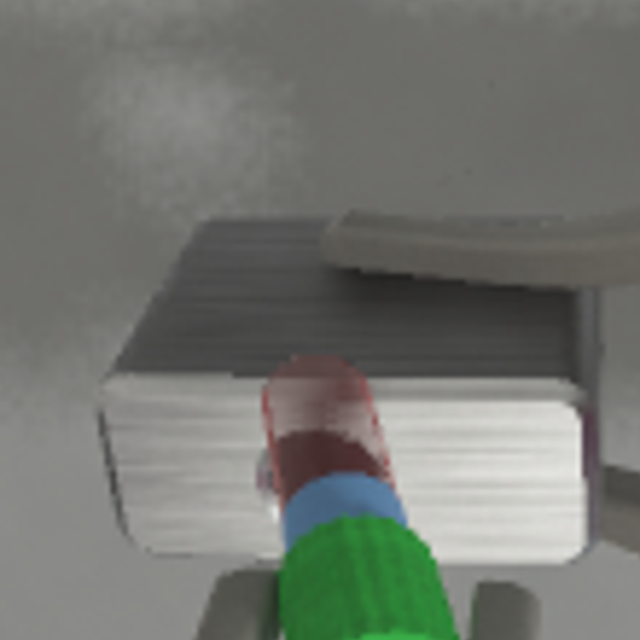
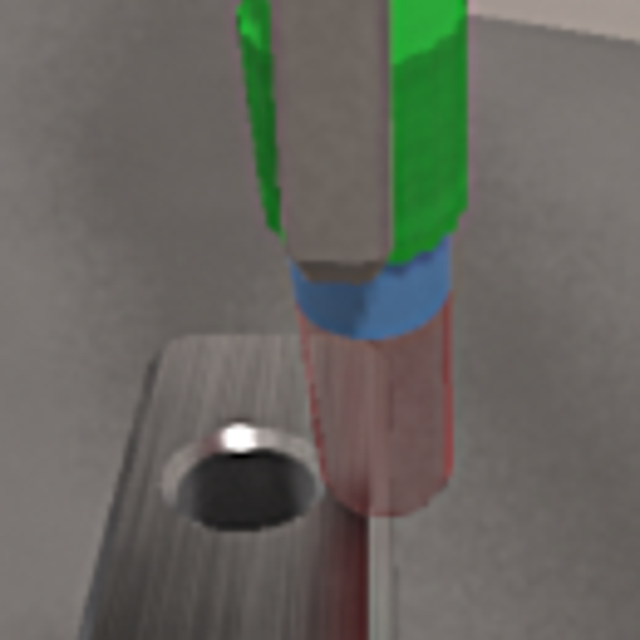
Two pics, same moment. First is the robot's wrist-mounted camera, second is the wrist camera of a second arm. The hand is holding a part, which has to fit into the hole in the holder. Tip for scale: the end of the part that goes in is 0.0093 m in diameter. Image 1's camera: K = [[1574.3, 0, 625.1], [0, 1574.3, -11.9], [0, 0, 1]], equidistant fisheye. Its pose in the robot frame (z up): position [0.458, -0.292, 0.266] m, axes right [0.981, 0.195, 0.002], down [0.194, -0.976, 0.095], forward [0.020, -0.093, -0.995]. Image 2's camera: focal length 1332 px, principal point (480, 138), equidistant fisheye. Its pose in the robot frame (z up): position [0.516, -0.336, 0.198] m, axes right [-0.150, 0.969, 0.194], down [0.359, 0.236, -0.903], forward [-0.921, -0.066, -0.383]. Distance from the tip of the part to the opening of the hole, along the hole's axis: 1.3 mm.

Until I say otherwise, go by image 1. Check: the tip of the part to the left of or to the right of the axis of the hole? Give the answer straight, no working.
Left

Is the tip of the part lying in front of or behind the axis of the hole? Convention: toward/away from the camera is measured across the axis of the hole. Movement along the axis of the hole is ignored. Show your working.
Image 1: tip at (315, 395), hole at (321, 485)
Image 2: tip at (386, 468), hole at (245, 477)
Let g be the gap along the axis, d the offset away from image 1's camera, and s the offset to the right in image 1
s ≈ -2.9 mm
In image 1 it looks -7.2 mm out along the axis: 0.58 g + 0.81 d + 0.01 s = -7.2
In image 2 it looks 9.9 mm across the axis (right is positive): -0.87 d - 0.49 s = 9.9
Solving: g = 1.2 mm, d = -9.7 mm
So: In front

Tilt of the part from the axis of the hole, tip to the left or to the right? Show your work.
Tip at (315, 395)
30 mm back along its center line: (365, 615)
If it were straight, that would be at (243, 612)
The difference has a component of 117.5 px to the right
At about 14.57 px/mm, that's 117.5 / 14.57 = 8.1 mm
Its rear end leans asin(8.1 / 30) = 16° that way, so its tip points to the left
So: Left

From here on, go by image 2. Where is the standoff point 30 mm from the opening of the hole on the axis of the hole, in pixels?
(211, 80)

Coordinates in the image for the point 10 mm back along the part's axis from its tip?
(379, 377)

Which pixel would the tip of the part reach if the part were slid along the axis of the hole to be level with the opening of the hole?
(387, 483)

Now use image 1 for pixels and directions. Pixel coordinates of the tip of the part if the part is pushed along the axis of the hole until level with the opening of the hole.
(317, 388)
